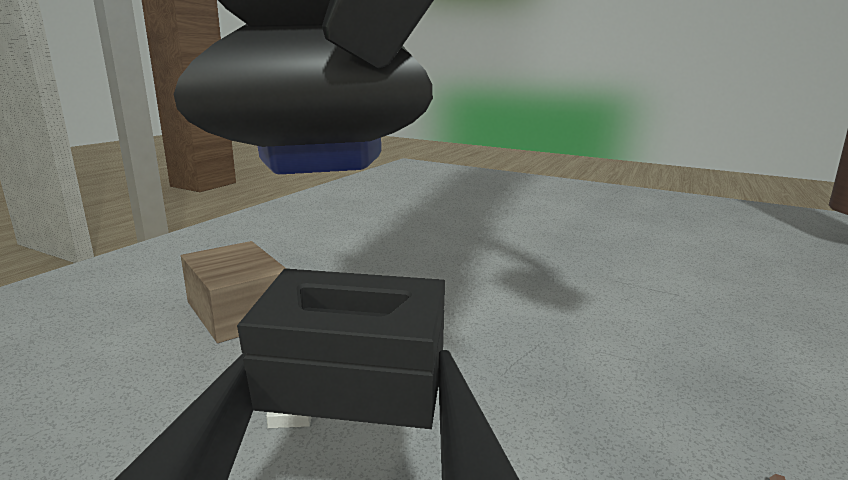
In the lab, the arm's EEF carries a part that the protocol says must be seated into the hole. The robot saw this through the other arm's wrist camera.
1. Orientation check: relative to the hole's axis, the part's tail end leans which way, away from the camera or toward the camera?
toward
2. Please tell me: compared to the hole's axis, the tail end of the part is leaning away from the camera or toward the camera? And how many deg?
toward, 3.2°
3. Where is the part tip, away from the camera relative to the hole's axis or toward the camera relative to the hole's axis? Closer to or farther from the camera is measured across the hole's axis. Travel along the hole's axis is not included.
away
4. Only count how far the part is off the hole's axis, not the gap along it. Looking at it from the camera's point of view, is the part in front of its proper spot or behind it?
behind
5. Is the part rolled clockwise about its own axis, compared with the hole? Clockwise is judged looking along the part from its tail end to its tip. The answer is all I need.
no
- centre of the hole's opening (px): (349, 299)
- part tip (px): (321, 164)
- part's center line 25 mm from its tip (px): (306, 27)
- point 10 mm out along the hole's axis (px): (346, 258)
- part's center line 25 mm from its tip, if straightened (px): (310, 26)
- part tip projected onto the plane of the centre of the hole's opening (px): (331, 293)
